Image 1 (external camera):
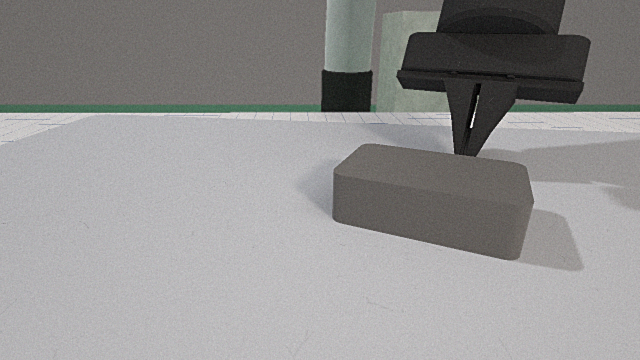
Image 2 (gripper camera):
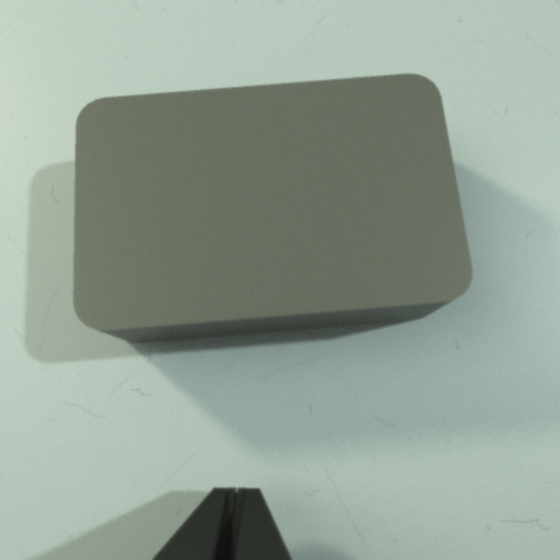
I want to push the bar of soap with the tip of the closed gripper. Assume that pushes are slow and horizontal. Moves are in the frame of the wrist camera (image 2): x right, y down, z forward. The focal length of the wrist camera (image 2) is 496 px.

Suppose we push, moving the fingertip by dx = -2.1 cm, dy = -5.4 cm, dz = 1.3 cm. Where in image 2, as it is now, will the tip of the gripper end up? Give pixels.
[157, 276]

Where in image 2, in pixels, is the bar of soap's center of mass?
[267, 214]

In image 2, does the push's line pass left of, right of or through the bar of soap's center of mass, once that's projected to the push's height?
Left of it

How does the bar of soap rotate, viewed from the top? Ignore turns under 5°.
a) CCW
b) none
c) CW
c

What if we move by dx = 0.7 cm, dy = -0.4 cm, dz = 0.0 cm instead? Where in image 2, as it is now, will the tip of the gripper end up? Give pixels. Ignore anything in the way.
[269, 498]
